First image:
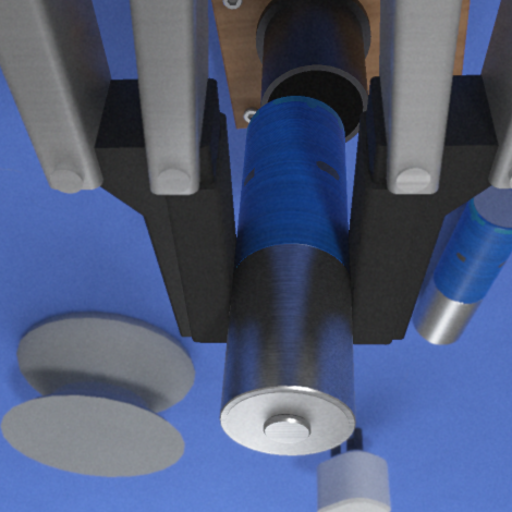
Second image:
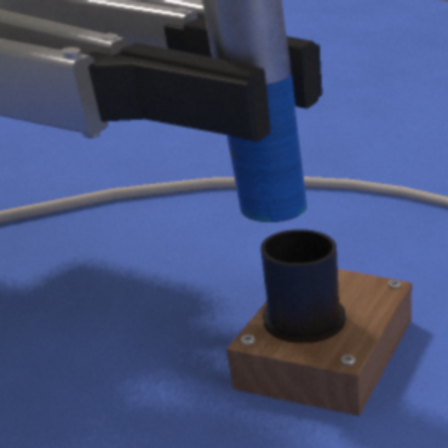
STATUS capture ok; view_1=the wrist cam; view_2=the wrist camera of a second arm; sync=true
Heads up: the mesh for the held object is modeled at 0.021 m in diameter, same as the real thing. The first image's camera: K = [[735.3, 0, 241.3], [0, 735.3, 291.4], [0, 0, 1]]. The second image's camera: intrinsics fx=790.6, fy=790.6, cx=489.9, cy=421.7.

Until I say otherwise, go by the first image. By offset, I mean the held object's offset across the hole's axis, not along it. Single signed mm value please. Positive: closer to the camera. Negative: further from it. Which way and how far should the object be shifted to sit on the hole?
-5

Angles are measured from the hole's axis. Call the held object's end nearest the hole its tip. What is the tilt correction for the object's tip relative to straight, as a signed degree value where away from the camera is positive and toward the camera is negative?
-2°

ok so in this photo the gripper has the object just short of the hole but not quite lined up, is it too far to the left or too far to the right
too far to the left

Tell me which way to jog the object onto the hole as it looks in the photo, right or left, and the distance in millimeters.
Right, 4 millimeters
